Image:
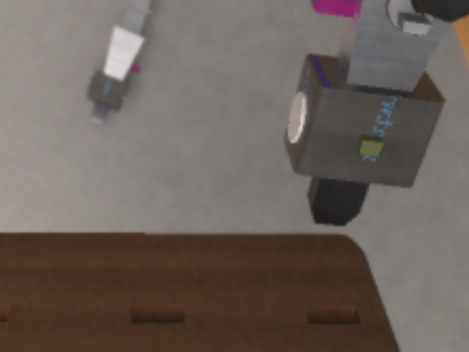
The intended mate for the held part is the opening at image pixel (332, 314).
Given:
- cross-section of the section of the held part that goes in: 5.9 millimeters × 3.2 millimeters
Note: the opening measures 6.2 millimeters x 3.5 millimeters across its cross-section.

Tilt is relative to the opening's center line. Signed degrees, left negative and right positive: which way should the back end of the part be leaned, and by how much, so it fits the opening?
-6°

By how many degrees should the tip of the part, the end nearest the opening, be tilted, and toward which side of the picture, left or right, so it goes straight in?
6° to the right

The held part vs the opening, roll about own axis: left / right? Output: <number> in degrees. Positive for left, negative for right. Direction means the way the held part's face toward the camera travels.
0

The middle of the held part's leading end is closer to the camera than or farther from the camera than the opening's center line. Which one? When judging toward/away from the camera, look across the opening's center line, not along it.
farther

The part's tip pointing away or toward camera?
toward

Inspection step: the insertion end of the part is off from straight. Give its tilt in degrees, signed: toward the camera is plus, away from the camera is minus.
3°

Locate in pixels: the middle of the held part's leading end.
[327, 220]

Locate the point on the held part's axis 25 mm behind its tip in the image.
[396, 6]

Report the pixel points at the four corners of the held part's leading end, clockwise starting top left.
[311, 215], [340, 218], [343, 226], [314, 223]

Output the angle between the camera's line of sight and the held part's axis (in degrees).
63 degrees

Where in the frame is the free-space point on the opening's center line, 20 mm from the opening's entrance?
[366, 159]

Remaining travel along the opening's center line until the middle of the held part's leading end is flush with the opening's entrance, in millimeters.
6.5 mm

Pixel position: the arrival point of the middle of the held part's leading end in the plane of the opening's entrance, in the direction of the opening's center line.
[318, 265]
